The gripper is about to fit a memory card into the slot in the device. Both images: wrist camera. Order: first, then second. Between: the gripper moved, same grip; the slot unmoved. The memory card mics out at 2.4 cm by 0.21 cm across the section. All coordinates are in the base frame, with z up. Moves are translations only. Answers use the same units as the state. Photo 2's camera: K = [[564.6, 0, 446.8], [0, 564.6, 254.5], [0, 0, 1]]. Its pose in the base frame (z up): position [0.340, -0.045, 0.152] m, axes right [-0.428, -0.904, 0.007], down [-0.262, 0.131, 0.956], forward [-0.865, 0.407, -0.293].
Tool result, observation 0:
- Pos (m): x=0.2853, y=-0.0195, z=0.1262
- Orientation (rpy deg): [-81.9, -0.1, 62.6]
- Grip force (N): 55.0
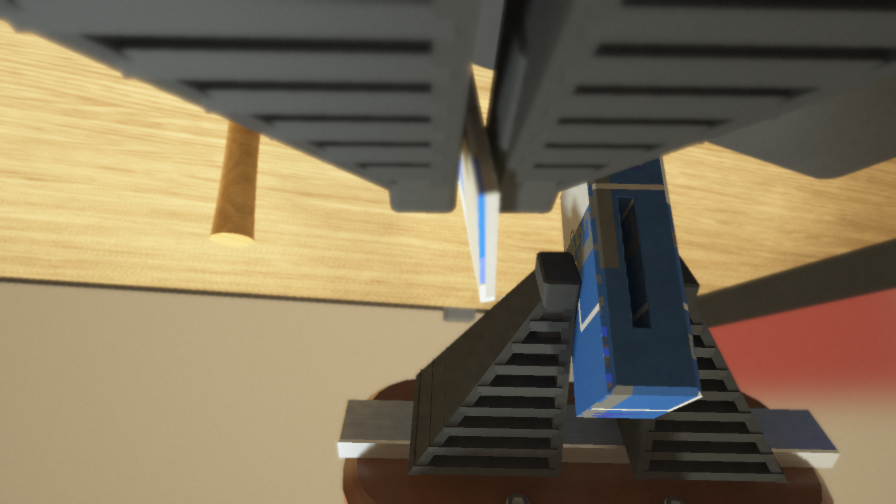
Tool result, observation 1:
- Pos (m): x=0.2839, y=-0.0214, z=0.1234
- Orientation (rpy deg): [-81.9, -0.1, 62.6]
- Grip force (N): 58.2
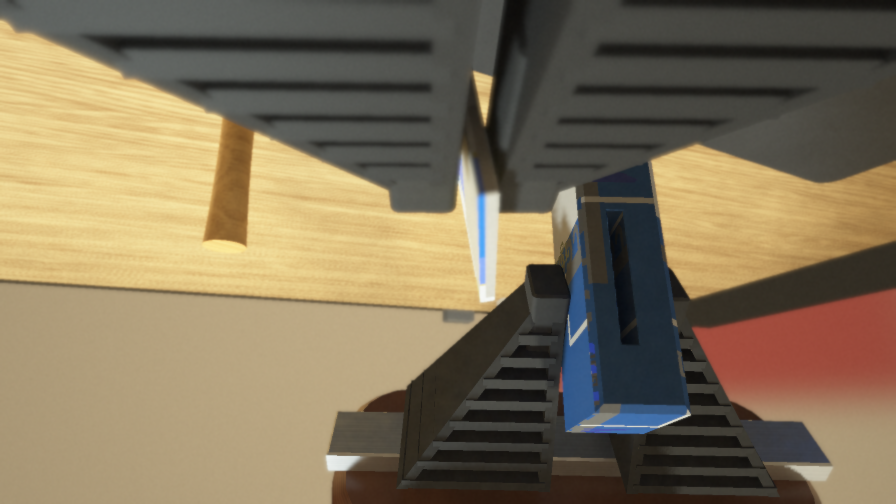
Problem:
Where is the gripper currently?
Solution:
x=0.2839, y=-0.0214, z=0.1234

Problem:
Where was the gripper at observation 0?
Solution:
x=0.2853, y=-0.0195, z=0.1262
